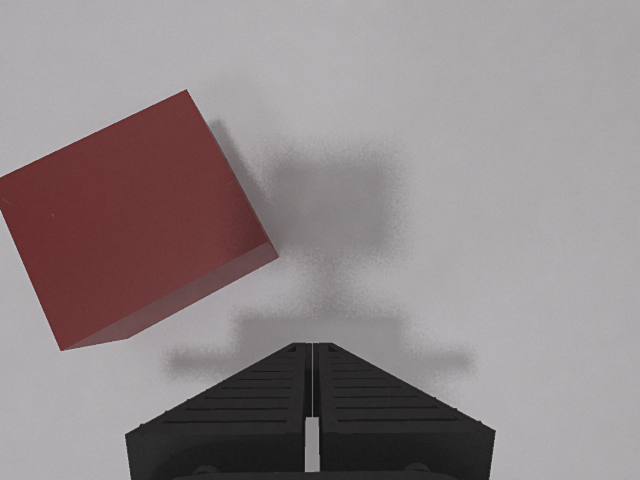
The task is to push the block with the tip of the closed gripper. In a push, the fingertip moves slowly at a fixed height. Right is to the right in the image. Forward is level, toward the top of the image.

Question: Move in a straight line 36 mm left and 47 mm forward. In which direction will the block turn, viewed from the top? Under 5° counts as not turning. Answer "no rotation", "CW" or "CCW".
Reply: CCW
